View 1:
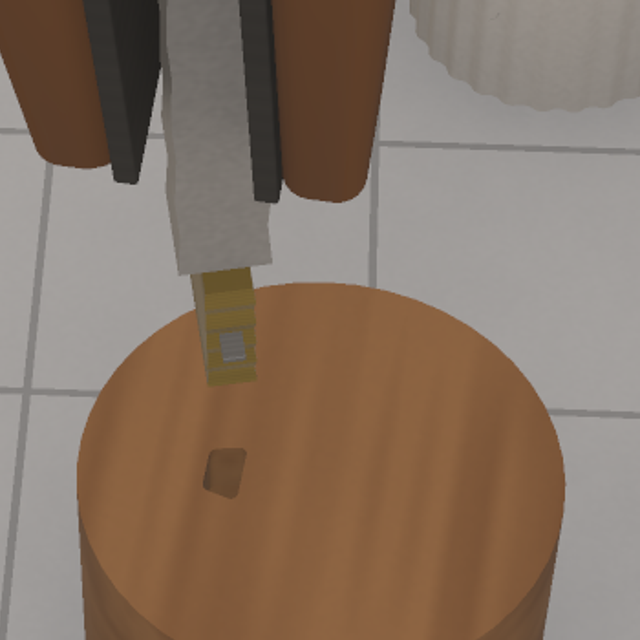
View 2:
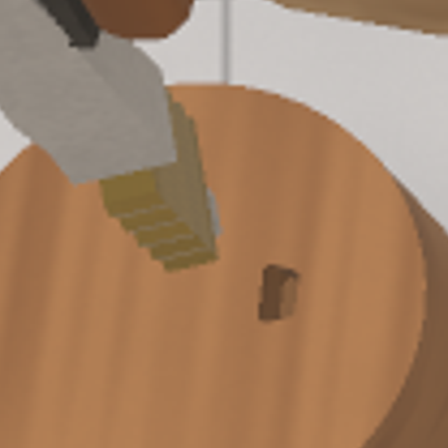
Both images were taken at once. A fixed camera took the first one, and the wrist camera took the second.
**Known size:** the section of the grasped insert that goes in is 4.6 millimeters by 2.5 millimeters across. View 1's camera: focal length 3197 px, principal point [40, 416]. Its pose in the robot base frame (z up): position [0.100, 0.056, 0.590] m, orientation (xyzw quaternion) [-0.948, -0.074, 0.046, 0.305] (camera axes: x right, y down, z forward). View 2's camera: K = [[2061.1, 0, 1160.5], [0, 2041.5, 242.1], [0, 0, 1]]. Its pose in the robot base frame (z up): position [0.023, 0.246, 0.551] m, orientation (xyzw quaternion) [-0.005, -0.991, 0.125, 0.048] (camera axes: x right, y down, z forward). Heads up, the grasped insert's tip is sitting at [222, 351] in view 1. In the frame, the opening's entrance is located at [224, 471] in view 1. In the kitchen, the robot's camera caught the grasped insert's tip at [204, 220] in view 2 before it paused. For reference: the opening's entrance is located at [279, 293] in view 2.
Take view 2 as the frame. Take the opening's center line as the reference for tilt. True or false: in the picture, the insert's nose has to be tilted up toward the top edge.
True

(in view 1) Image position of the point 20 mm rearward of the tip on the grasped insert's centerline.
[218, 210]

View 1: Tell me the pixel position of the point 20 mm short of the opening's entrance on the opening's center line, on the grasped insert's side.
[225, 323]

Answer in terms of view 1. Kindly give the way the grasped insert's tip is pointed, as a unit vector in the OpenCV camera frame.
[0.07, 0.49, 0.87]

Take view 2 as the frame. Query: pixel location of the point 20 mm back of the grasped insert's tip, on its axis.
[106, 113]

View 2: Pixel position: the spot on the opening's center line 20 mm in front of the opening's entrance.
[195, 235]

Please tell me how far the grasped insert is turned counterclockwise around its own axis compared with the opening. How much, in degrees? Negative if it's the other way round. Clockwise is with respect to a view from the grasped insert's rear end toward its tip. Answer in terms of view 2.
17.9

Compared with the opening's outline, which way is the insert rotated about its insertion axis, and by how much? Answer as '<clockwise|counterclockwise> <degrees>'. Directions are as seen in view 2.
counterclockwise 17.9

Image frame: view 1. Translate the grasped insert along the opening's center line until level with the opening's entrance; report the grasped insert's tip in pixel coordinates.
[221, 486]

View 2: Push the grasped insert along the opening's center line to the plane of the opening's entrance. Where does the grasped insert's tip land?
[280, 275]

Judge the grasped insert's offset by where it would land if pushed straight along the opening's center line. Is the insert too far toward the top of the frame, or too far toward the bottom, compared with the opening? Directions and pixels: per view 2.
Too far toward the top

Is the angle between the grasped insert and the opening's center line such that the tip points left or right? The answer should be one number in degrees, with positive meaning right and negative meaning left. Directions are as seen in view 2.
-0.2

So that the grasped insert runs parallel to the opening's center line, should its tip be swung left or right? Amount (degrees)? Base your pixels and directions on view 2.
0.2 deg right

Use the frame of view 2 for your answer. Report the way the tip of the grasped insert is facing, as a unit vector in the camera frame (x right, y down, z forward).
[-0.10, 0.36, 0.93]
